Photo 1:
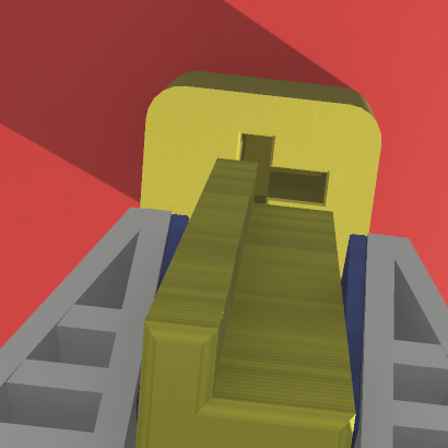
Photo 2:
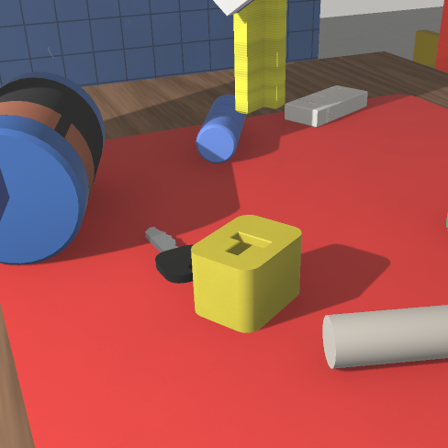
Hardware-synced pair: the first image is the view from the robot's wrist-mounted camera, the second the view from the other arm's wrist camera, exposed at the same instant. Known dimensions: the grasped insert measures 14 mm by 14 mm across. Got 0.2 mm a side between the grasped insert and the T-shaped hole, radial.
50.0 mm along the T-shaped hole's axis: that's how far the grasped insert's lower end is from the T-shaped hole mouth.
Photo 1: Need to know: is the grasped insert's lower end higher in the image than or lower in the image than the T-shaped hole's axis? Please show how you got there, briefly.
Leading end at (271, 222), T-shaped hole at (280, 183)
Gap along the axis ≈ 50.0 mm
Pushed straight in, it lands at (280, 154)
Its miss has a component of 29.0 px up in the image
Scale that way ≈ 6.25 px/mm
Offset = 29.0 / 6.25 = 4.6 mm
Final answer: higher

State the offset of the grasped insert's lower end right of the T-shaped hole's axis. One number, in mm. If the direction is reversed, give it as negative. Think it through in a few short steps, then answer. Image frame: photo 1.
Leading end at (271, 222), T-shaped hole at (280, 183)
Gap along the axis ≈ 50.0 mm
Pushed straight in, it lands at (280, 154)
Its miss has a component of 0.9 px left
Scale that way ≈ 6.22 px/mm
Offset = 0.9 / 6.22 = 0.1 mm
Final answer: -0.1
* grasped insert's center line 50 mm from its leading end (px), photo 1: (253, 365)
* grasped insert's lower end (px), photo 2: (254, 108)
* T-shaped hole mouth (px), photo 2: (243, 244)
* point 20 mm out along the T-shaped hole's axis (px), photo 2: (242, 193)
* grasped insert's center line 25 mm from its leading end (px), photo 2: (253, 25)
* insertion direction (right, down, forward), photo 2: [0.02, 0.86, 0.52]
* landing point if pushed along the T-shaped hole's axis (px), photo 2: (254, 247)

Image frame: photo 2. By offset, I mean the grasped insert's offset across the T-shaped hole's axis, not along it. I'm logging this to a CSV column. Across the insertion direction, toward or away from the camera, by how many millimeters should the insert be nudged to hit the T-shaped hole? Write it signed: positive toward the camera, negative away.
-2.1

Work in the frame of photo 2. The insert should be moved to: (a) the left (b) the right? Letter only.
a

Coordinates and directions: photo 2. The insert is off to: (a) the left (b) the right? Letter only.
b
